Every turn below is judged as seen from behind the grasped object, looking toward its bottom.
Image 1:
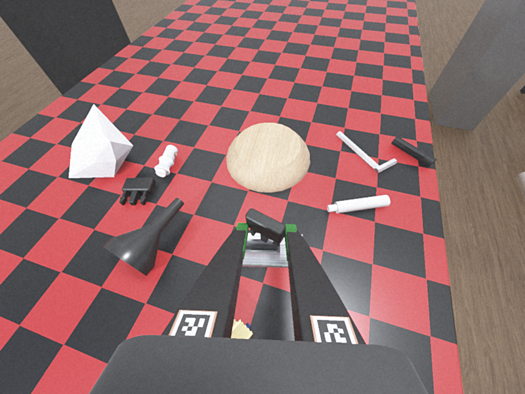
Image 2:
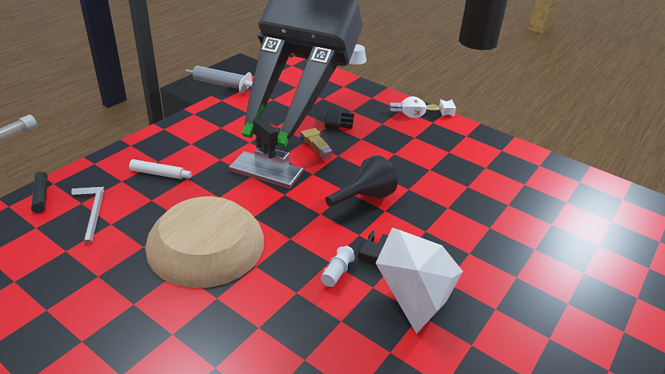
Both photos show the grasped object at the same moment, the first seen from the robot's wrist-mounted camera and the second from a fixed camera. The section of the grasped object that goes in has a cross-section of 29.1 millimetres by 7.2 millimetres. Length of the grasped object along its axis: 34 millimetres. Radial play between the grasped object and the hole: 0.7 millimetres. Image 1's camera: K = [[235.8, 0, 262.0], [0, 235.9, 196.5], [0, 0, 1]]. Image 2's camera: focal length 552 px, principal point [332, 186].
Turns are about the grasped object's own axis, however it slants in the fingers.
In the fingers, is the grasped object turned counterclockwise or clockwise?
clockwise
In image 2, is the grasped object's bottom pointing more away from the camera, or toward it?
away
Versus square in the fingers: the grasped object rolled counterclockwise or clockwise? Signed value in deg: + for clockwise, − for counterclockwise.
29
